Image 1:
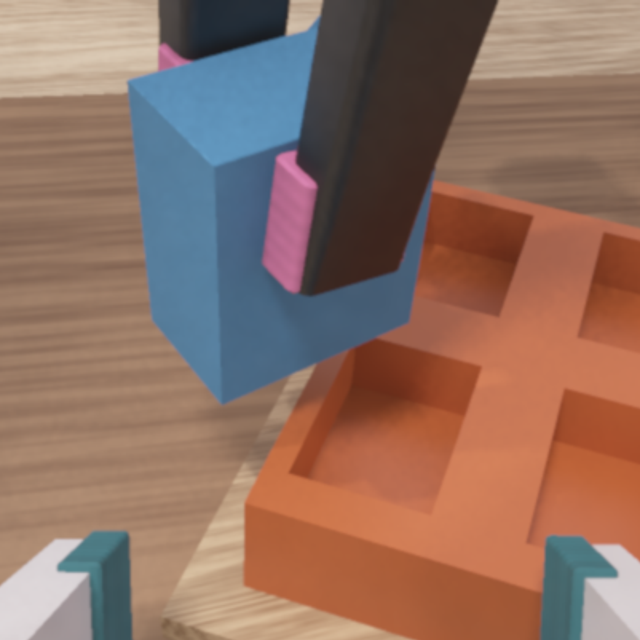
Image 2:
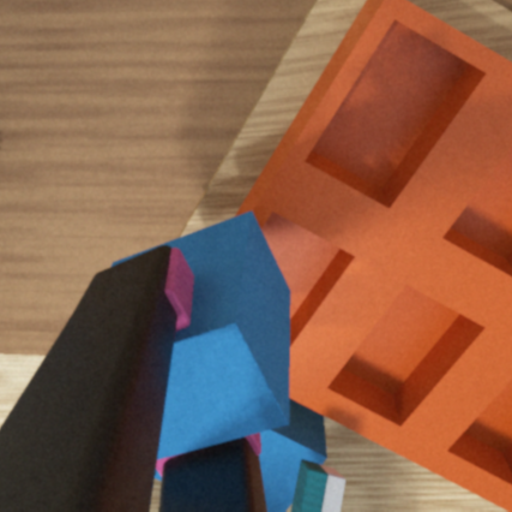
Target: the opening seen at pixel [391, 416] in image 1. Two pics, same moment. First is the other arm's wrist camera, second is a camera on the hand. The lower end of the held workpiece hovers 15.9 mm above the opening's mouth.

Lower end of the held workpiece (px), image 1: (281, 322)
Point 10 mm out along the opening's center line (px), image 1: (397, 380)
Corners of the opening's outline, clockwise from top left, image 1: (357, 333), (482, 366), (431, 515), (287, 473)
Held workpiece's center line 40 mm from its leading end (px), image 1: (288, 140)
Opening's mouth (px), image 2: (276, 290)
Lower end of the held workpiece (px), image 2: (201, 275)
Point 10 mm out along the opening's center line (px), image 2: (275, 308)
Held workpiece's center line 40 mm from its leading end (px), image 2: (176, 371)
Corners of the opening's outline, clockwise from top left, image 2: (272, 211), (355, 256), (279, 363), (202, 322)
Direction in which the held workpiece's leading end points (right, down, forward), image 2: [0.11, -0.38, 0.92]
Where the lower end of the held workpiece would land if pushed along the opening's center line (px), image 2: (207, 250)
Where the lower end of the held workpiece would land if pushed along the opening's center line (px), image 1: (279, 381)
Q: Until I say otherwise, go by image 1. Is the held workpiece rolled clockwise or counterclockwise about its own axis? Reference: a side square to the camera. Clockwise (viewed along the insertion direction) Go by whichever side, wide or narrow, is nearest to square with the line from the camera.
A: Counterclockwise
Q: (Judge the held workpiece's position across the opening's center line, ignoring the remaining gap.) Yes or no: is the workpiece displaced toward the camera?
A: No
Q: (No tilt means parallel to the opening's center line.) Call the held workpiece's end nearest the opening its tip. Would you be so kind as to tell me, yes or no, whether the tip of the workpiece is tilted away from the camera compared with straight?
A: Yes
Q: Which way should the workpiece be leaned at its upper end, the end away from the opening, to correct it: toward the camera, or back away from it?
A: Back away from it
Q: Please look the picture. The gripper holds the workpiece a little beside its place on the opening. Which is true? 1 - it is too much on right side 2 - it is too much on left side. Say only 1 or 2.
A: 2
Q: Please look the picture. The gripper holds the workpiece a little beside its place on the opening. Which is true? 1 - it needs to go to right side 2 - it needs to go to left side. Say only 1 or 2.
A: 1
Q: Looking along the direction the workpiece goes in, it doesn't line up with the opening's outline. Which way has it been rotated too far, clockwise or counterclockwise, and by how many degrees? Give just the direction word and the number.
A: clockwise 37
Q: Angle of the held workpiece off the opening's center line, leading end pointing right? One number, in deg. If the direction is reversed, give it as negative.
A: 0
